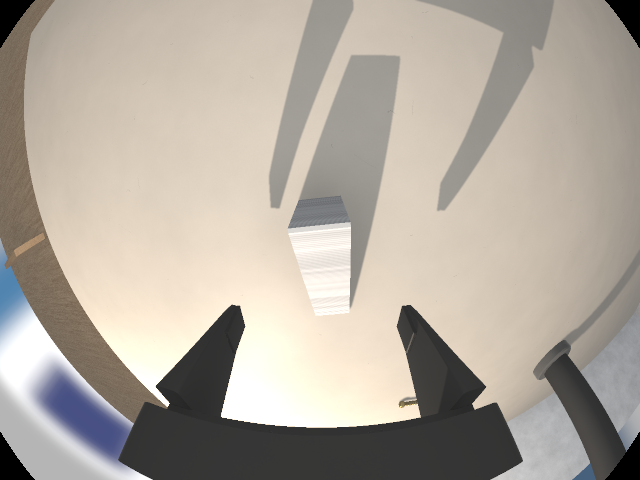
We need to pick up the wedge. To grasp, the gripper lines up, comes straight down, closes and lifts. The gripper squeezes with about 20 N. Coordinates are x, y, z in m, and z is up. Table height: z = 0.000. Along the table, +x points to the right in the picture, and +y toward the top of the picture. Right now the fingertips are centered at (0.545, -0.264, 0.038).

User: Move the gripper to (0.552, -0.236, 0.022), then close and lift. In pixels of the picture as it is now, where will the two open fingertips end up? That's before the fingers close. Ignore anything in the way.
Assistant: (254, 259) and (410, 259)

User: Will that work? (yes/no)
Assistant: yes
